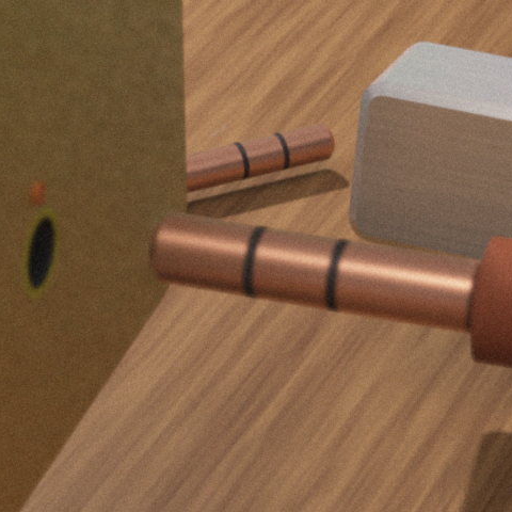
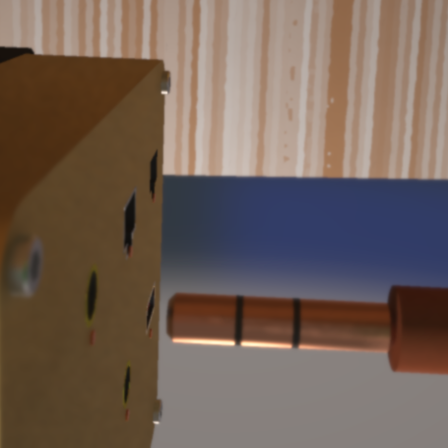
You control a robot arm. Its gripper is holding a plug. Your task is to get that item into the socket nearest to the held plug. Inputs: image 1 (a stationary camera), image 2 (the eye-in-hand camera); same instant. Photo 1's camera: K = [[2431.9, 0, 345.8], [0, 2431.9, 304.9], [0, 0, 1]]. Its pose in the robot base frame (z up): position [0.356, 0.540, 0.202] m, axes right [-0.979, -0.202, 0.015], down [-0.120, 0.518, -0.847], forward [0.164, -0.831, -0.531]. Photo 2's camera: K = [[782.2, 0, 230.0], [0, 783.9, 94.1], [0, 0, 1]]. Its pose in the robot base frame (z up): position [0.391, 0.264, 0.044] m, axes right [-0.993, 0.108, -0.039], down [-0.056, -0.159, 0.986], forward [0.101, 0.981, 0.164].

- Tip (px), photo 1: [157, 245]
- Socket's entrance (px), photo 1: [41, 252]
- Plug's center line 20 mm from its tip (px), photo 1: [373, 281]
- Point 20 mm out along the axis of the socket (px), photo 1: [253, 287]
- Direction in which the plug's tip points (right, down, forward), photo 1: [-0.96, -0.16, 0.23]
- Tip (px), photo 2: [168, 316]
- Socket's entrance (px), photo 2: [91, 295]
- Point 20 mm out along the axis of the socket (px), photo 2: [239, 302]
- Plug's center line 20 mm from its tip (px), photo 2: [317, 324]
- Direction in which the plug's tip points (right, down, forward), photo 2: [-1.00, -0.04, 0.03]
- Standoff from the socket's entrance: 10.6 mm
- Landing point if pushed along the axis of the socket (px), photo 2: [89, 312]
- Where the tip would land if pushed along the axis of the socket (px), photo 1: [46, 227]
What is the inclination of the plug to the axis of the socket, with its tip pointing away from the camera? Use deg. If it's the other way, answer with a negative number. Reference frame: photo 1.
0
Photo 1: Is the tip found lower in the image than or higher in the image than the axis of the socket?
Higher
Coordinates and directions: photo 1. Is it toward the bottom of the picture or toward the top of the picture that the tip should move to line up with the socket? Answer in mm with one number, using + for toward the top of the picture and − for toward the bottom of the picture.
-2.3
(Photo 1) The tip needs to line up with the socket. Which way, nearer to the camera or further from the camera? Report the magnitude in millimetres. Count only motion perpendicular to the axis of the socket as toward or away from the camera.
Nearer, 0.3 mm
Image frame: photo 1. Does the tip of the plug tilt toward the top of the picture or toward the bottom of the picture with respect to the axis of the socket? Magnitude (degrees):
0°
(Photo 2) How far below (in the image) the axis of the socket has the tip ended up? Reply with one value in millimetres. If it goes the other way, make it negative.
+2.2
